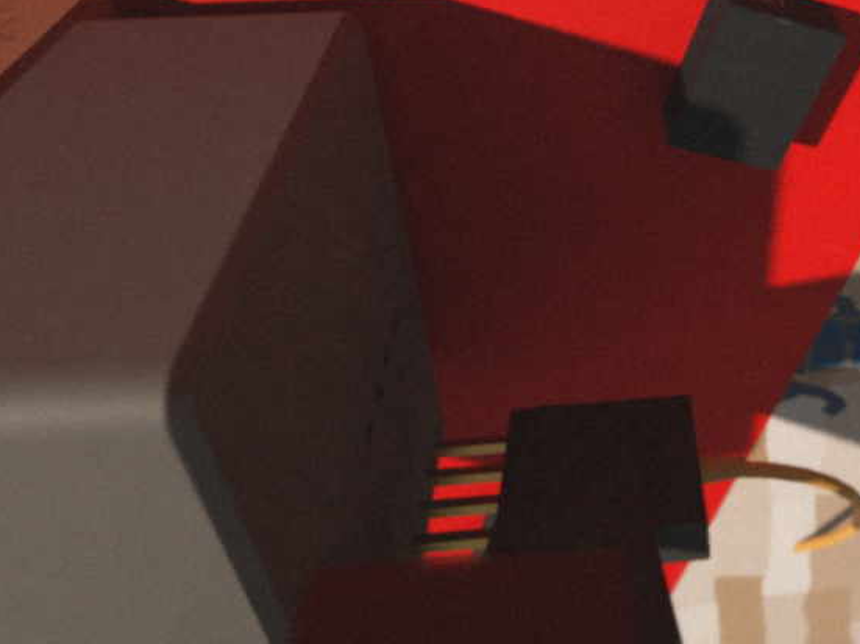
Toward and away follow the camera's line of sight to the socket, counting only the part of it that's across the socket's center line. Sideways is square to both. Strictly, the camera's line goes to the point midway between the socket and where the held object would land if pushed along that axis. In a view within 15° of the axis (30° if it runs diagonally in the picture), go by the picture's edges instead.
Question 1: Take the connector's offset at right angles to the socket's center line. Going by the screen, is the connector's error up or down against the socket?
The error is down on the screen.

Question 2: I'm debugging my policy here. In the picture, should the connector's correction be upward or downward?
Upward

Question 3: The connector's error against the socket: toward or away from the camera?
Away

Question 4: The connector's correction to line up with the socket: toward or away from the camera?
Toward

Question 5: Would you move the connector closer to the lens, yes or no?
Yes

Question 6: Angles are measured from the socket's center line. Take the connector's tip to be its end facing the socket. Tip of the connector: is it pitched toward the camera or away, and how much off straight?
Away, 3°

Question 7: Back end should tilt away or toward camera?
away

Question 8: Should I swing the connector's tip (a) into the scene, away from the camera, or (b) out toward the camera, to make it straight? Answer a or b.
b

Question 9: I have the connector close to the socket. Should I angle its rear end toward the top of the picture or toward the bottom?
Bottom
